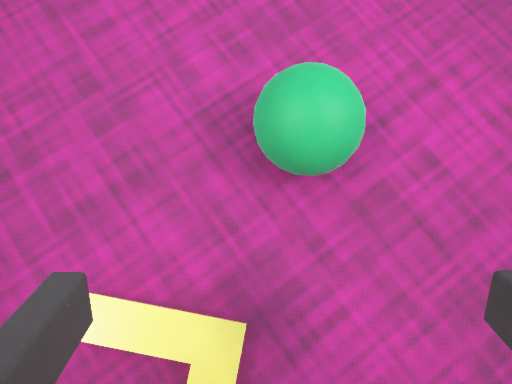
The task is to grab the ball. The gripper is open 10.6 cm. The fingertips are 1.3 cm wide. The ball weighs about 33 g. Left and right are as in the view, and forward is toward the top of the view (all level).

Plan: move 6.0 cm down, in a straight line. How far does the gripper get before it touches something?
About 5.4 cm

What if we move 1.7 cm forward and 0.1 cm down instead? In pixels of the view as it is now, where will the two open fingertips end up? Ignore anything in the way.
(98, 236) and (475, 235)
